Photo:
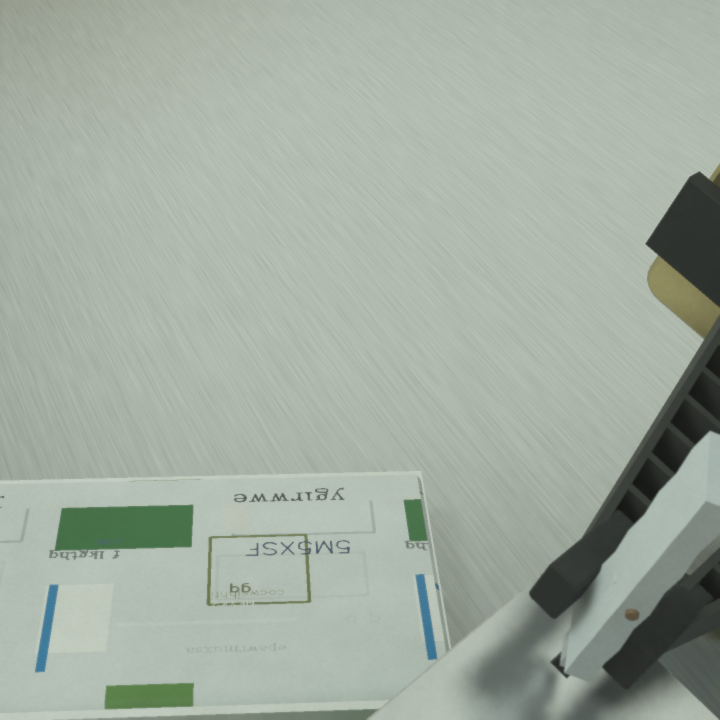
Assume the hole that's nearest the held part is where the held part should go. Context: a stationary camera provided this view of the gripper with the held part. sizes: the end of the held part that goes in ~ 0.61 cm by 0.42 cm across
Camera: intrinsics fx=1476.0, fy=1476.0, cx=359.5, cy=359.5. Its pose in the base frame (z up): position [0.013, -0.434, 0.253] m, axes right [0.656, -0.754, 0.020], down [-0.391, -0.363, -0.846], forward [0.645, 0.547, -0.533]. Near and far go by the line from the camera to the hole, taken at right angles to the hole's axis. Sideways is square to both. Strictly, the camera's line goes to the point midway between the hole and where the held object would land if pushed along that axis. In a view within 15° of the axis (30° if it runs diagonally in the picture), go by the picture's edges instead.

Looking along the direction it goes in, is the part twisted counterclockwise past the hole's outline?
Yes.
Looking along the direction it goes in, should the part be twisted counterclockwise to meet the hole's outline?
No.
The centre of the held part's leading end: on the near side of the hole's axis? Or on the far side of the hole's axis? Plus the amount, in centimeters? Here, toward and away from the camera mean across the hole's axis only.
Near side, 0.27 cm
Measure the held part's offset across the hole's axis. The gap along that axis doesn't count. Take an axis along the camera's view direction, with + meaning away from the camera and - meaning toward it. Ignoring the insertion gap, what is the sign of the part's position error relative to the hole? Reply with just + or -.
-
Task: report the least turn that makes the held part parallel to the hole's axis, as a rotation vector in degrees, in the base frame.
[0, 0, 0]
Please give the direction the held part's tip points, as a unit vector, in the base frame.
[0.00, 0.39, -0.92]
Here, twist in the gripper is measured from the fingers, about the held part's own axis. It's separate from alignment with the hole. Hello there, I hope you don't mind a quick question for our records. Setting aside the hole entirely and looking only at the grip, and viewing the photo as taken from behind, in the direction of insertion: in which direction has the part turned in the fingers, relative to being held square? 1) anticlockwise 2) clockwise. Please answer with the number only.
1
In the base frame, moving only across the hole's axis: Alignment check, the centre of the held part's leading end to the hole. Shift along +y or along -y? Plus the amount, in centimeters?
0.00 cm
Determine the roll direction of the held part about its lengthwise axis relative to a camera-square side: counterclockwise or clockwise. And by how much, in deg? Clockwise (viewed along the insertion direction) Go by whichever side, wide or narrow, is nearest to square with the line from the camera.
Counterclockwise, 24.9 deg
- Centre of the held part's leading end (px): (567, 659)
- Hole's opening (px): (567, 661)
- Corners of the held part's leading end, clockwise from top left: (561, 649), (574, 653), (572, 670), (559, 665)
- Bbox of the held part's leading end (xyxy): [559, 649, 574, 670]
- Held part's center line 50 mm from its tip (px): (692, 506)
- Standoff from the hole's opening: 0.35 cm
